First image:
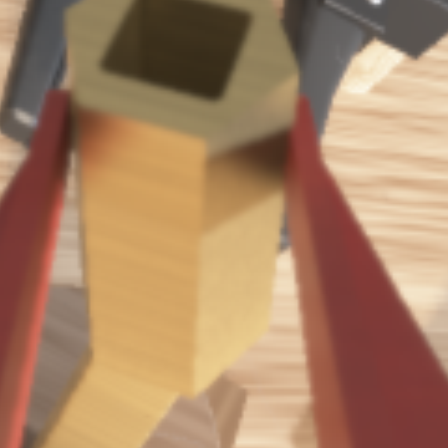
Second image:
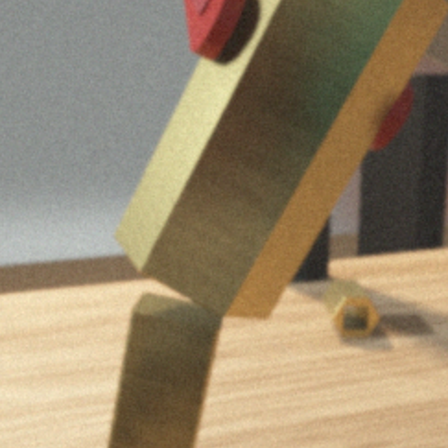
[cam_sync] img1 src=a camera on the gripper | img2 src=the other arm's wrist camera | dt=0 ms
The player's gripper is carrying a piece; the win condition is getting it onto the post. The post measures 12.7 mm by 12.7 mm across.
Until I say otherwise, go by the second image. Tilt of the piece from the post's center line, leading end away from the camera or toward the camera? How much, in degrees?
Away, 1°
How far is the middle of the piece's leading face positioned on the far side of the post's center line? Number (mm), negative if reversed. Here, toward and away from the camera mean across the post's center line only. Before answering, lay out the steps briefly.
The second image: leading end at [190, 279], post at [180, 309]
The first image: leading end at [172, 299], post at [171, 301]
Let g be the gap along the axis, d the offset away from the second image's camera, and s the offset to the right in the second image
s ≈ 0.6 mm
In the second image it looks 4.6 mm out along the axis: 0.97 g + 0.25 d = 4.6
In the first image it looks 0.2 mm out along the axis: 0.49 g - 0.84 d - 0.23 s = 0.2
Solving: g = 4.2 mm, d = 2.1 mm
Final answer: 2.1
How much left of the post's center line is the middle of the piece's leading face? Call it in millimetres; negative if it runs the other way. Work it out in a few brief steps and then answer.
Leading end at [190, 279], post at [180, 309]
Gap along the axis ≈ 4.3 mm
Pushed straight on, it lands at [184, 306]
Its miss has a component of 3.9 px right
Scale that way ≈ 6.85 px/mm
Offset = 3.9 / 6.85 = 0.6 mm
Final answer: -0.6
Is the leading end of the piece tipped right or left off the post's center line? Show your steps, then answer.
Leading end at [190, 279]
30 mm back along its center line: [294, 85]
If it were straight, that would be at [233, 62]
The difference has a component of 64.4 px right
At about 7.49 px/mm, that's 64.4 / 7.49 = 8.6 mm
Its rear end leans asin(8.6 / 30) = 17° that way, so its leading end points left
Final answer: Left
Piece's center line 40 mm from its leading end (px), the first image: [177, 87]
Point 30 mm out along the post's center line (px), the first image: [245, 183]
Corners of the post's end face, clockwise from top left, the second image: [144, 291], [226, 308], [219, 330], [130, 310]
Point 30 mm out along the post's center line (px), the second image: [222, 95]
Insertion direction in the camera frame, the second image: [-0.18, 0.93, 0.33]
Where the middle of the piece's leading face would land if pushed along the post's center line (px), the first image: [163, 314]
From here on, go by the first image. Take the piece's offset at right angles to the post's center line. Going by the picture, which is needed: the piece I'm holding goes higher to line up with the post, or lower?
higher
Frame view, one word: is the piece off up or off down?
down
